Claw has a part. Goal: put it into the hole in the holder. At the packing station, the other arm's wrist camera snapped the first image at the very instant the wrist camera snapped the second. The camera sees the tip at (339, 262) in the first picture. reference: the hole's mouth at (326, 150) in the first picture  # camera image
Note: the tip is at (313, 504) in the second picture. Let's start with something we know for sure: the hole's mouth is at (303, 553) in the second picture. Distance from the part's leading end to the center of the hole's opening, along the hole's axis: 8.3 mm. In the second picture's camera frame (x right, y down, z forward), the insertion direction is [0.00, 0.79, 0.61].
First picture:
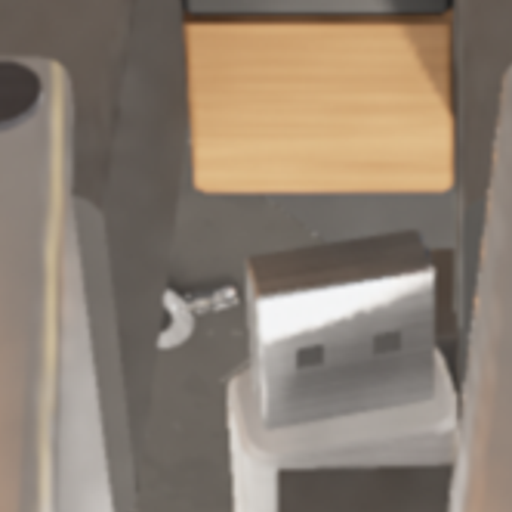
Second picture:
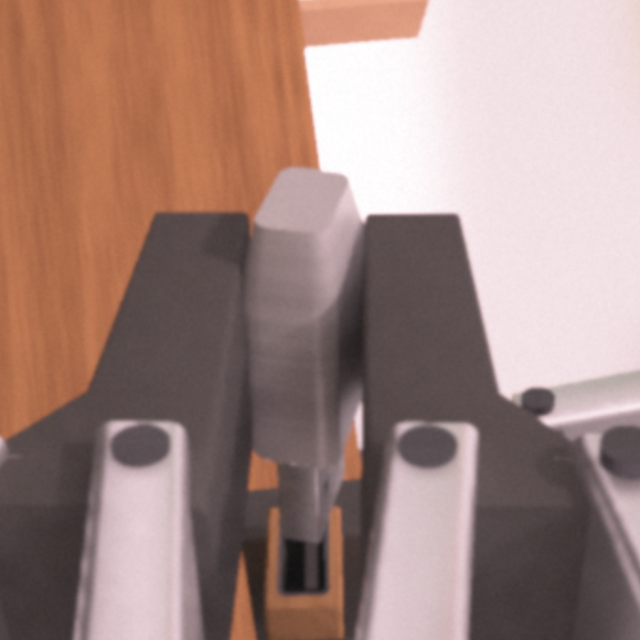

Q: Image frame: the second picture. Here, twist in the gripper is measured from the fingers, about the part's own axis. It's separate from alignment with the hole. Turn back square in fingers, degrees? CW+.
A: -12°
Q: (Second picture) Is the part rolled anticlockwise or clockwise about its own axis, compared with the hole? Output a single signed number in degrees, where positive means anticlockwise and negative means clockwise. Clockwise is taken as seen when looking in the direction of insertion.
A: -14
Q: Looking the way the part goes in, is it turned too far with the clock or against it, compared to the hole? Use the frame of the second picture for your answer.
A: With it
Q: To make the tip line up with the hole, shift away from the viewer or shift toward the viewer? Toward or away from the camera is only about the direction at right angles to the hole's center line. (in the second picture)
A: Away
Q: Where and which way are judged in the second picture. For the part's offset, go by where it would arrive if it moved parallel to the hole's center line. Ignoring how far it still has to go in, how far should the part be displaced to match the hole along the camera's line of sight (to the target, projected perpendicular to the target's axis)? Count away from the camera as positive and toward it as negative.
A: +0.8 mm
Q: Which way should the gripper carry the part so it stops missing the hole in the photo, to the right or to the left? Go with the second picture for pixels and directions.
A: It should carry it to the left.
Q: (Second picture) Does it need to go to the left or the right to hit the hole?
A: left
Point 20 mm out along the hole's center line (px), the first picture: (333, 377)
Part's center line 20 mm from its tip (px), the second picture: (308, 361)
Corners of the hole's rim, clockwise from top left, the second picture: (283, 516), (324, 515), (325, 592), (281, 593)
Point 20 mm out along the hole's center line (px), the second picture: (298, 419)
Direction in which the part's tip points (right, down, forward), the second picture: [0.00, 0.79, 0.61]
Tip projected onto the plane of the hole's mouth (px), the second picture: (315, 557)
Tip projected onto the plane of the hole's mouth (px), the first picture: (336, 163)
